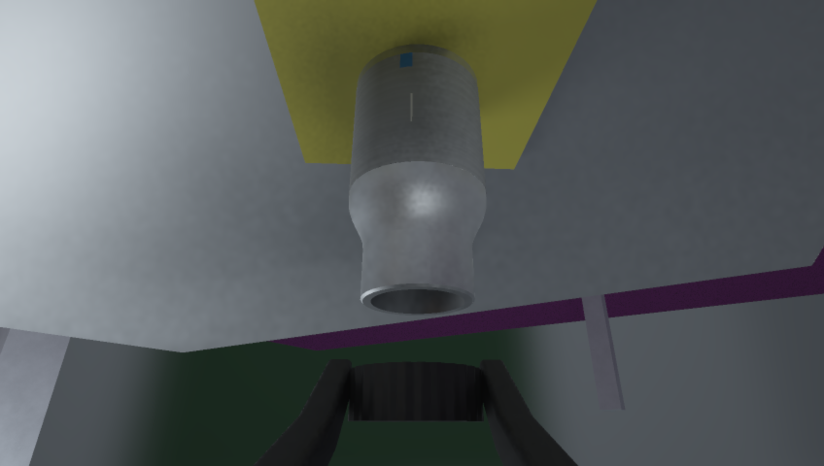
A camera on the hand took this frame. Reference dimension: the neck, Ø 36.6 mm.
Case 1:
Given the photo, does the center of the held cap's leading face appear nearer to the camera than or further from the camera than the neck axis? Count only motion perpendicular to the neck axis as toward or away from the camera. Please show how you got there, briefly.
Leading end at [415, 370], neck at [417, 302]
Gap along the axis ≈ 19.3 mm
Pushed straight on, it lands at [415, 312]
Its miss has a component of 9.5 px further from the camera
Scale that way ≈ 0.75 px/mm
Offset = 9.5 / 0.75 = 12.7 mm
Answer: further

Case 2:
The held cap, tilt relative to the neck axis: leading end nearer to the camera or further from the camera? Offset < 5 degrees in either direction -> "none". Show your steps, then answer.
If it were straight, the held cap would be seen about 84° from end-on
It's seen about 84° from end-on
Its back end leans 84 - 84 = 0°
Answer: none

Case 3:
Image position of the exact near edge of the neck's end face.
[417, 286]

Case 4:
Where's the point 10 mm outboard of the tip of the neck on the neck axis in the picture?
[417, 334]

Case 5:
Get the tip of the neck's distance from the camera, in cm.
13.9 cm

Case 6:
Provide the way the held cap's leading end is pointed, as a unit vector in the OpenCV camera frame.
[0.00, -0.91, 0.41]
